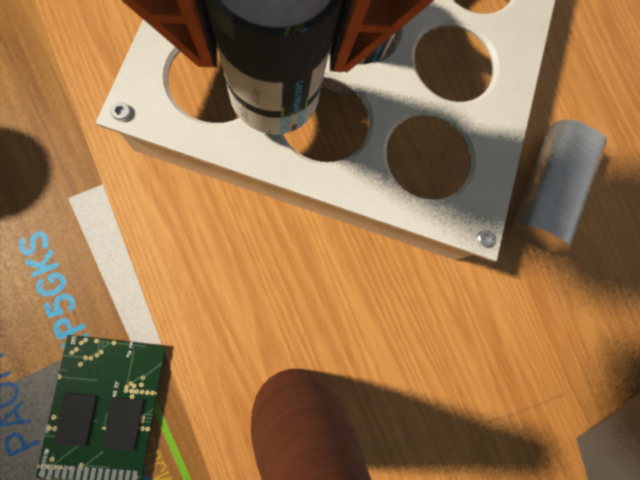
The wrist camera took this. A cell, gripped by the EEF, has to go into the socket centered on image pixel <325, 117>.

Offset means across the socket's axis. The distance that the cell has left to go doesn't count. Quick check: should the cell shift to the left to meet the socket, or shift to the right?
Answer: It should shift to the right.
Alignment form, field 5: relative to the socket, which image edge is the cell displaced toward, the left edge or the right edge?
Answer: Left edge
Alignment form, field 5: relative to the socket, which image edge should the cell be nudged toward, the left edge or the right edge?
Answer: Right edge
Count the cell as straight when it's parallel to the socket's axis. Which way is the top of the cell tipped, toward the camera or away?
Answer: toward
